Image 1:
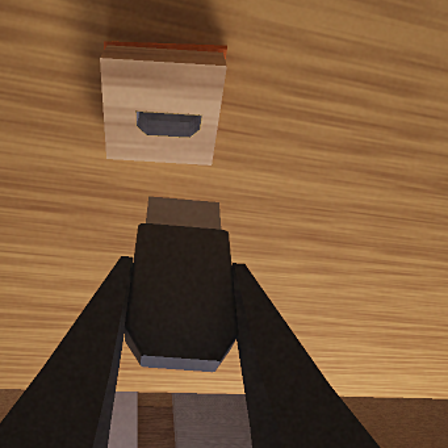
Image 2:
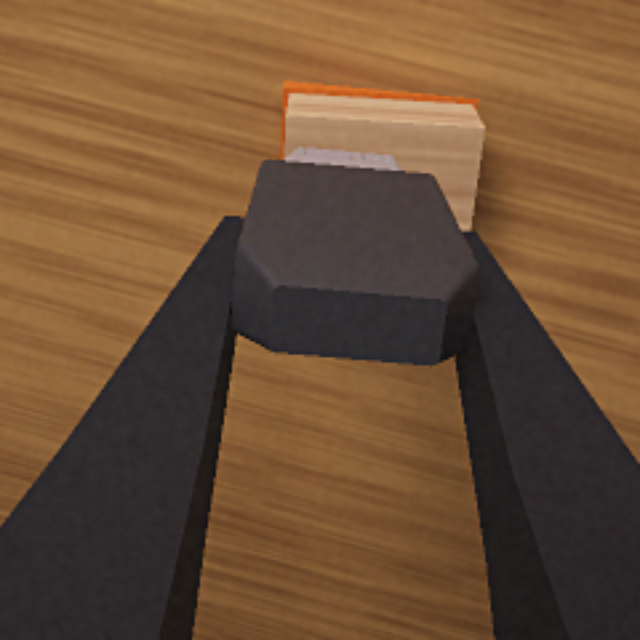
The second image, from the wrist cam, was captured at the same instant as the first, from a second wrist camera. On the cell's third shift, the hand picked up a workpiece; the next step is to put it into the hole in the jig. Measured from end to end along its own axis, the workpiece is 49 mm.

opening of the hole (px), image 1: [168, 125]
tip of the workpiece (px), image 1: [182, 207]
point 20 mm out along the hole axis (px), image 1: [166, 154]
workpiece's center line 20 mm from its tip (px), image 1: [181, 259]
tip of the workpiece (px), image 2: [343, 175]
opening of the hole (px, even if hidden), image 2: [365, 192]
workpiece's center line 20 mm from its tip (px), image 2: [347, 220]
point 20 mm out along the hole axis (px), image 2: [370, 241]
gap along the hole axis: 27 mm
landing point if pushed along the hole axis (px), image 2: [340, 119]
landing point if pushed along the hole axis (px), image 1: [182, 163]
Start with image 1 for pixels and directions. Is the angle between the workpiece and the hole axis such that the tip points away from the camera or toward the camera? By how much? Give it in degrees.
7 degrees toward
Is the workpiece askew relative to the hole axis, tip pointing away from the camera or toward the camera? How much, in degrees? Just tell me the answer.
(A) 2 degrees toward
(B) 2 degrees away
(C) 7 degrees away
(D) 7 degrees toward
D
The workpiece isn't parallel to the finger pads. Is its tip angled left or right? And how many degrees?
0 degrees
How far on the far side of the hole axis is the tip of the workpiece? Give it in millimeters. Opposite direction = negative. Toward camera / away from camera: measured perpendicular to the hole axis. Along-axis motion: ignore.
16
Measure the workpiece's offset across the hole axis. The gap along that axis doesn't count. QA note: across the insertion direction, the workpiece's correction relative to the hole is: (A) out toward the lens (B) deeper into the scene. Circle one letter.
A
